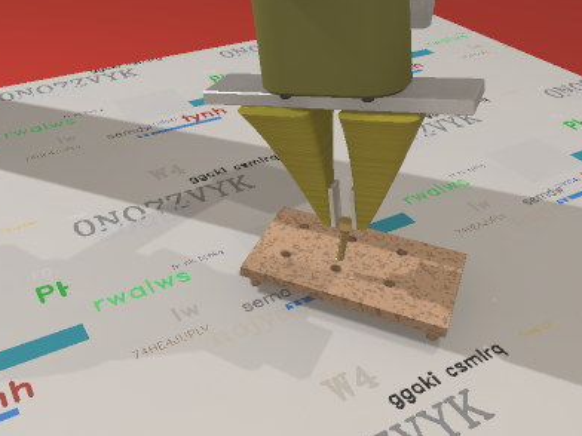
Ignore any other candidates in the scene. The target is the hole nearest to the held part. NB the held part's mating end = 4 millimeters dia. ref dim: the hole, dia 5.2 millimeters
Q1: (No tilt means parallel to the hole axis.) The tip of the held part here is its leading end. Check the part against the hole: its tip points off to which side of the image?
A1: Left
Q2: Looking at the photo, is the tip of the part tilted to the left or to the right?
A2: To the left.
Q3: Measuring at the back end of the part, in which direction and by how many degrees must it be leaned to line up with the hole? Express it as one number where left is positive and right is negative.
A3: +3.6°
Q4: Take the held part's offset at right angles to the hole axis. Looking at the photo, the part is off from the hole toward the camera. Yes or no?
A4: Yes
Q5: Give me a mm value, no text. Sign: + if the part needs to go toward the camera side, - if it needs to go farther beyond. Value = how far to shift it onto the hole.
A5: -2
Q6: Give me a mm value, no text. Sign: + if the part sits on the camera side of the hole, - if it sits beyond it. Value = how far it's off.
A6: 2
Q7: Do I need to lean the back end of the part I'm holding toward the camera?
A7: Yes.
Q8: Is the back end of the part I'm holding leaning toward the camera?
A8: No.
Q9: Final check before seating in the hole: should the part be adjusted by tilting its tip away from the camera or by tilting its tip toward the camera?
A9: It should be adjusted by tilting its tip 5.2° away from the camera.
